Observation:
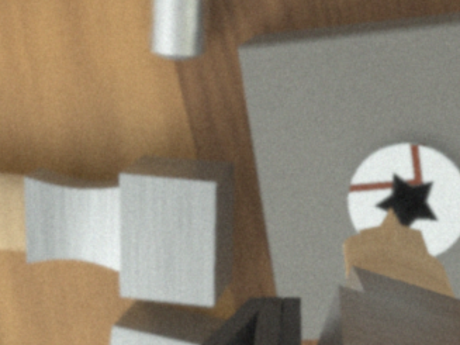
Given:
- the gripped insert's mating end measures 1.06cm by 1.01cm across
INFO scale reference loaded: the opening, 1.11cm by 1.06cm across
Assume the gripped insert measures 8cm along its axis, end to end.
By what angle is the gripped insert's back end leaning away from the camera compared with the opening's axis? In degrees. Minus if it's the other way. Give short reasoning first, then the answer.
Tip at (389, 238)
30 mm back along its center line: (403, 295)
If it were straight, that would be at (363, 304)
The difference has a component of 21.5 px towards the camera
At about 6.32 px/mm, that's 21.5 / 6.32 = 3.4 mm
Its back end leans asin(3.4 / 30) = 7° that way, so its tip points away from the camera
=> -7

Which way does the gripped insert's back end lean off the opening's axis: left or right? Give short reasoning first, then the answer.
Tip at (389, 238)
30 mm back along its center line: (403, 295)
If it were straight, that would be at (363, 304)
The difference has a component of 34.0 px right
At about 6.84 px/mm, that's 34.0 / 6.84 = 5.0 mm
Its back end leans asin(5.0 / 30) = 10° that way, so its tip points left
=> right

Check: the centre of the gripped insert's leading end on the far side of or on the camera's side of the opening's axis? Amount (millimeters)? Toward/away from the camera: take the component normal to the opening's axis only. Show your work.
Tip at (389, 238), opening at (408, 203)
Gap along the axis ≈ 30.0 mm
Pushed straight in, it lands at (409, 189)
Its miss has a component of 13.3 px towards the camera
Scale that way ≈ 4.86 px/mm
Offset = 13.3 / 4.86 = 2.7 mm
=> 2.7 mm to the camera's side

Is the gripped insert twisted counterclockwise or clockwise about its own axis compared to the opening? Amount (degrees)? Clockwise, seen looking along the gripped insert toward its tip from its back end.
27° clockwise

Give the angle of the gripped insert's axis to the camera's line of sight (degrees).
17

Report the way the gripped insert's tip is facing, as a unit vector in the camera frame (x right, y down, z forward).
[-0.04, -0.21, 0.98]

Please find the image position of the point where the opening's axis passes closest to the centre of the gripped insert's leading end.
(388, 254)

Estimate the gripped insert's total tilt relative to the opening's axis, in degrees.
12
